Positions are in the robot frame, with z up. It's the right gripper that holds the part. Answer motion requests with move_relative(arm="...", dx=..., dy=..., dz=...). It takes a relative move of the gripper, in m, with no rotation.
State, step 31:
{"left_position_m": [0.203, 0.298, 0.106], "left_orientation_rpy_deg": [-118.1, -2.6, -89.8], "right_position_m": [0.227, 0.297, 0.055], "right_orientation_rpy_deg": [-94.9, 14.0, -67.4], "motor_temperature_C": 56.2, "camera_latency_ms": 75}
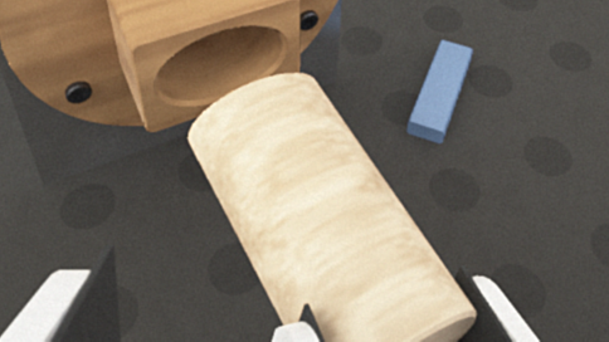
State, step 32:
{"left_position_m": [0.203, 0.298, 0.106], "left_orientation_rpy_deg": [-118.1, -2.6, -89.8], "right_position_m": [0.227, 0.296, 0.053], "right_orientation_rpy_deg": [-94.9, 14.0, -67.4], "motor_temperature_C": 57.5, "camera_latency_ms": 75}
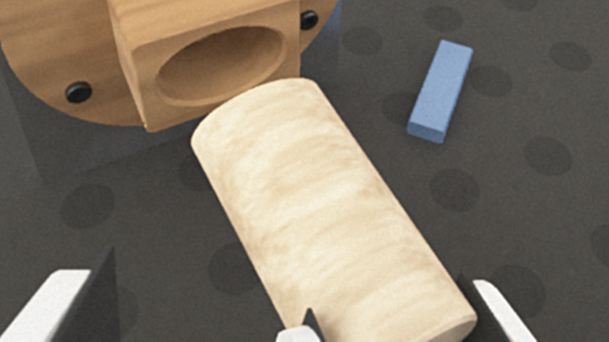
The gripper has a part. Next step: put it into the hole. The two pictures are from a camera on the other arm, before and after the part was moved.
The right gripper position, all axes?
[0.227, 0.296, 0.053]
